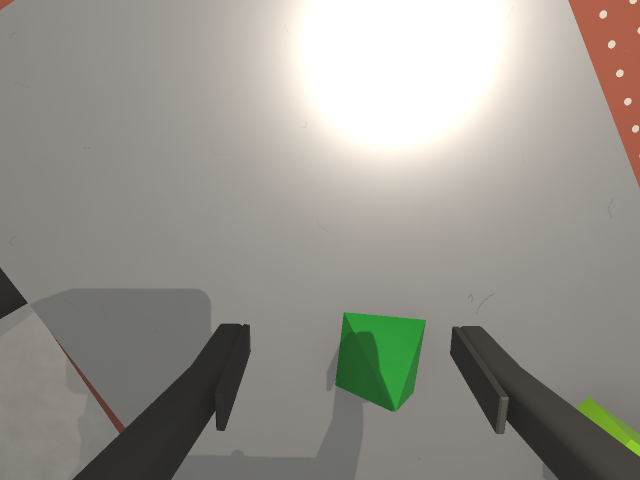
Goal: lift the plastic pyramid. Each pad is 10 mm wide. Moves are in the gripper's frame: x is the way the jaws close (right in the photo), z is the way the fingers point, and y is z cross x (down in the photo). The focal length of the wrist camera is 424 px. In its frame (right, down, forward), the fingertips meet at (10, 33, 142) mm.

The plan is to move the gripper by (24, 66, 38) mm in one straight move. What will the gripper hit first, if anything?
Nothing

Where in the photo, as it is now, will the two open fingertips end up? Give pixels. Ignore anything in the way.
(320, 431) and (465, 432)

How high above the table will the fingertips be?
94 mm
